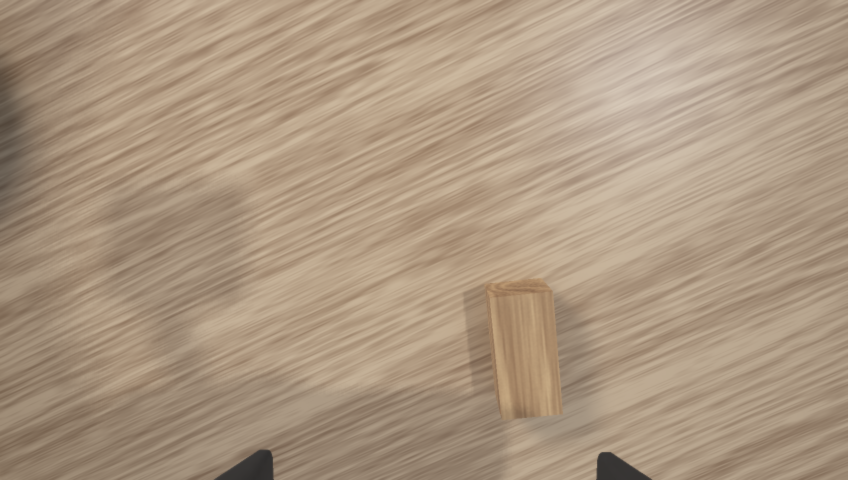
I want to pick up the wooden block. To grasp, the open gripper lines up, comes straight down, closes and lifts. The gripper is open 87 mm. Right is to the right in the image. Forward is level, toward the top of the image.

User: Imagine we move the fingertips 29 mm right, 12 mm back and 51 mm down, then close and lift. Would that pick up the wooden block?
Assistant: No.
